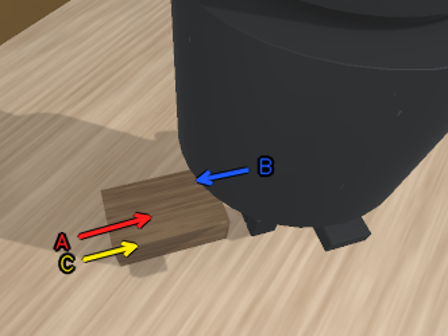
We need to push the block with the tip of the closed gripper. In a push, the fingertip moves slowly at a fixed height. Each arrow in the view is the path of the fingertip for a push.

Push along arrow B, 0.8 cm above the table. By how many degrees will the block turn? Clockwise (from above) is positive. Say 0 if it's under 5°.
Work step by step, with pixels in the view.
The push goes from (247, 170) to (198, 180).
In the view, it goes mostly left.
The center of mass is at (165, 214).
The push's line passes above the center of mass.
Pushing left, above the center of mass, turns it counterclockwise.
Answer: -7
